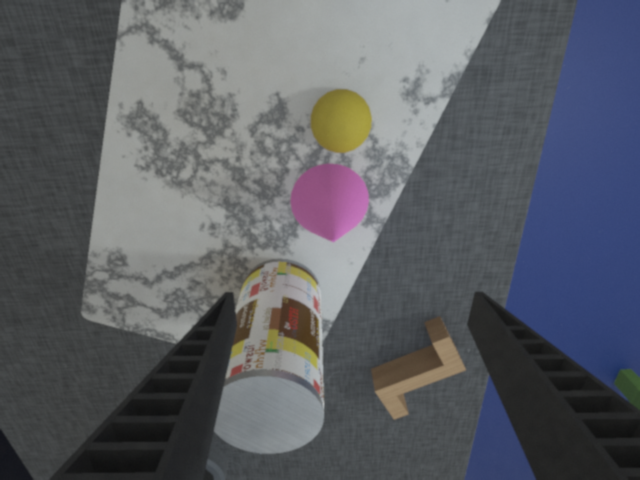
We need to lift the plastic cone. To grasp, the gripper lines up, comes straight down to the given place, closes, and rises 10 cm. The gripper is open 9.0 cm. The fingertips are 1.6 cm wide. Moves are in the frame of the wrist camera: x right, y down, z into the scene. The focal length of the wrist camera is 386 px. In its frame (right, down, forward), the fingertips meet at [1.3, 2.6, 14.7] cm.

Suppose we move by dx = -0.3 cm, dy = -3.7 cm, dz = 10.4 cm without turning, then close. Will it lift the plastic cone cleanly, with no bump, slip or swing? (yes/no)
yes

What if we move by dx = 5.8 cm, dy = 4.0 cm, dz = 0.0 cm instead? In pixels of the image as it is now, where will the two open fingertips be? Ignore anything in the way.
[389, 415] and [623, 413]

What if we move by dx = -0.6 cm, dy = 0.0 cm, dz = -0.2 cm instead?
[218, 310] and [457, 309]
